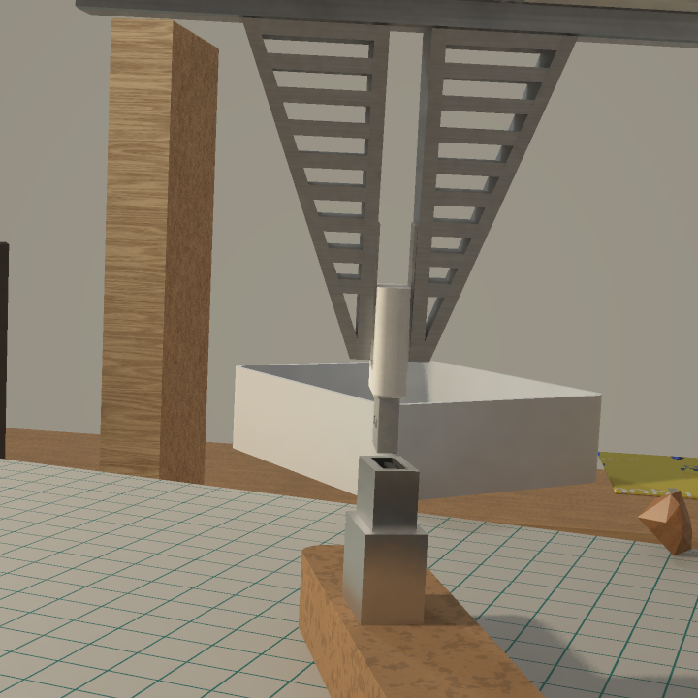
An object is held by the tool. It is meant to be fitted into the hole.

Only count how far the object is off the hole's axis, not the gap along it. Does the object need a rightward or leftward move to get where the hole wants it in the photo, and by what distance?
Rightward, 1.0 mm
